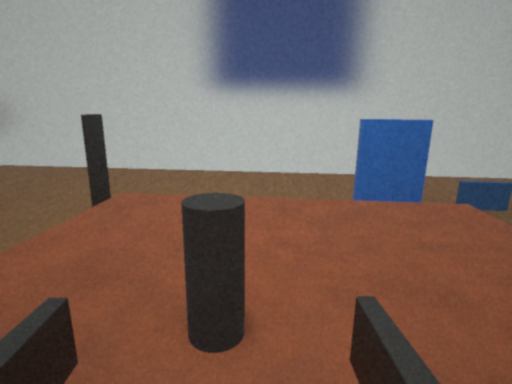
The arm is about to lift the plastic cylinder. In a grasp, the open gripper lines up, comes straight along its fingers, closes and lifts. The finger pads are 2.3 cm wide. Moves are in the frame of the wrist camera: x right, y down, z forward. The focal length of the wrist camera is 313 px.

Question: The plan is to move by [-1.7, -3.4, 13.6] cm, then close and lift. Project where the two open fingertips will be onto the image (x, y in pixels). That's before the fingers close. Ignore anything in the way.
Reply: [159, 202] and [273, 202]

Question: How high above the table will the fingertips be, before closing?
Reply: 11.2 cm

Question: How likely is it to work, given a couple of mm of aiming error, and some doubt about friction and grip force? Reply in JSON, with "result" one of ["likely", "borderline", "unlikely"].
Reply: {"result": "likely"}

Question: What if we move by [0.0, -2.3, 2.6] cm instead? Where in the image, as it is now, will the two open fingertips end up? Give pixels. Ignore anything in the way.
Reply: [113, 241] and [331, 242]
